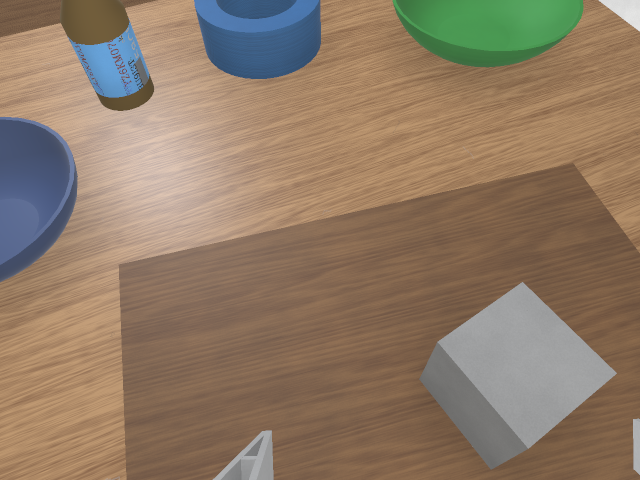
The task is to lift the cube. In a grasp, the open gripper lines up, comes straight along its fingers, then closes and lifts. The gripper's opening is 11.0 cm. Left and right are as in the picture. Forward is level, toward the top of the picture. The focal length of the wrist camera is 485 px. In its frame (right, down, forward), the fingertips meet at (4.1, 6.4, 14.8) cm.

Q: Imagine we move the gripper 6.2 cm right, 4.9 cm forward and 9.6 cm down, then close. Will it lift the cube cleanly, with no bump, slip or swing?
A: Yes

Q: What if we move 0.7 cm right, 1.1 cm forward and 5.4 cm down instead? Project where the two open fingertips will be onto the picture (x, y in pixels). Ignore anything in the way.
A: (304, 449) and (572, 440)

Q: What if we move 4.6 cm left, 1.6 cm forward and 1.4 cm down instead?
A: (147, 413) and (462, 403)
